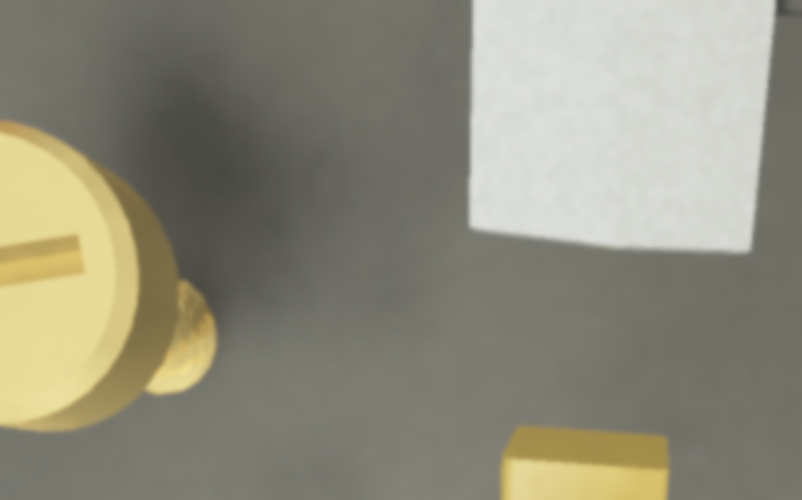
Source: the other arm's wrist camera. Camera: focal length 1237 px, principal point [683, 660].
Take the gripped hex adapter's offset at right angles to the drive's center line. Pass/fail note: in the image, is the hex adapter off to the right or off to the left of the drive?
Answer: Off to the right
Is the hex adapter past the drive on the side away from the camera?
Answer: Yes
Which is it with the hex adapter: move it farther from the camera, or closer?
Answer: Move it closer to the camera, 11.6 mm.
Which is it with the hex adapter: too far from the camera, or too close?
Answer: Too far from the camera, 11.6 mm.
